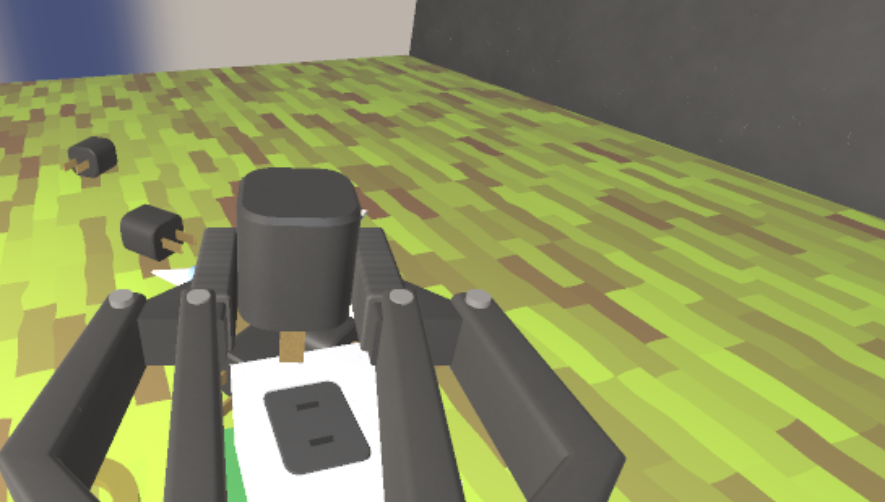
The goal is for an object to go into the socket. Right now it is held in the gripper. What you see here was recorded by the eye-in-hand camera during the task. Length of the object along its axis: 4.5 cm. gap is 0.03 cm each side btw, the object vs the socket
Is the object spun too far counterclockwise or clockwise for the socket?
Clockwise
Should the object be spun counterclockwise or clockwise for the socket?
Counterclockwise
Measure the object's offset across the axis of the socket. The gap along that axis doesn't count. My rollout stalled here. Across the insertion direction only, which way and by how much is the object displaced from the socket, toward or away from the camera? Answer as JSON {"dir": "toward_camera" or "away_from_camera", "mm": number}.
{"dir": "away_from_camera", "mm": 7.9}
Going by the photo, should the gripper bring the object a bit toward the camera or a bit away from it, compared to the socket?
A bit toward the camera, 7.9 mm.
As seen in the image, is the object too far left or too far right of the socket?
Too far left
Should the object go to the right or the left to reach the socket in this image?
The right
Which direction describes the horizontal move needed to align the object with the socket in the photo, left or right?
Right
